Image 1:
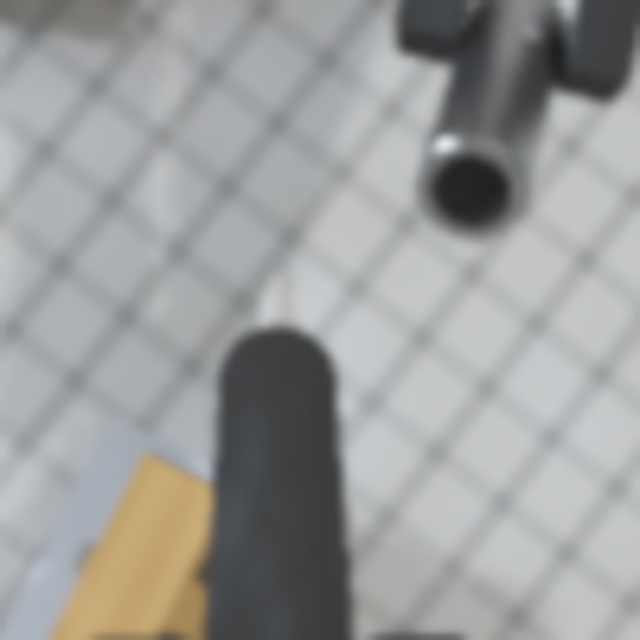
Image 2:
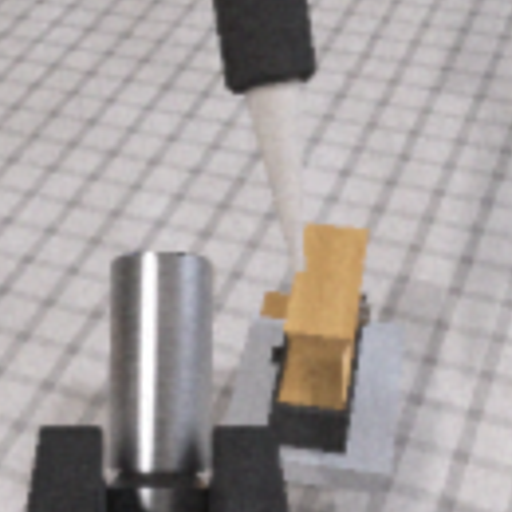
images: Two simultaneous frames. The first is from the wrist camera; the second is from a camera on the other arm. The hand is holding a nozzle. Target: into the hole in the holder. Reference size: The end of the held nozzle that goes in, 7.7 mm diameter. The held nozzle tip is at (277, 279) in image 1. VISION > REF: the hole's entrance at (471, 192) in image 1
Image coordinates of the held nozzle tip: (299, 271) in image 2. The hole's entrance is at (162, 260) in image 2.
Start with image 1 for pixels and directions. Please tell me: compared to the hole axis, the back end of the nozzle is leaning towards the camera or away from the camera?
Towards
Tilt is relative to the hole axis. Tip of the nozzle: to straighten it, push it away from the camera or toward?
Toward
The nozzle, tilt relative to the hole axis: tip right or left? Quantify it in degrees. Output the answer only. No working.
10 degrees left
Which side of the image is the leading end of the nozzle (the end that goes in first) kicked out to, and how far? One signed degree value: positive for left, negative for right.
10°
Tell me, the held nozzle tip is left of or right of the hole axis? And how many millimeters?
17.3 mm left
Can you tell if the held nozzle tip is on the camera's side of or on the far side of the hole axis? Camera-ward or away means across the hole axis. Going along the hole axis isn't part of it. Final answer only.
Far side
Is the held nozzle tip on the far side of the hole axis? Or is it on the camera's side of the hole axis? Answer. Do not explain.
Far side
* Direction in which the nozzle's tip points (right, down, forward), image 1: [-0.02, -0.57, 0.82]
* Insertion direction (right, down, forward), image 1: [0.21, -0.70, 0.68]
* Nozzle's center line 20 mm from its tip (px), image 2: (277, 125)
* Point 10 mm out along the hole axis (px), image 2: (164, 181)
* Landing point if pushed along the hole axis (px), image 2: (298, 284)
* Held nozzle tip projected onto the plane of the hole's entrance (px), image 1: (281, 271)
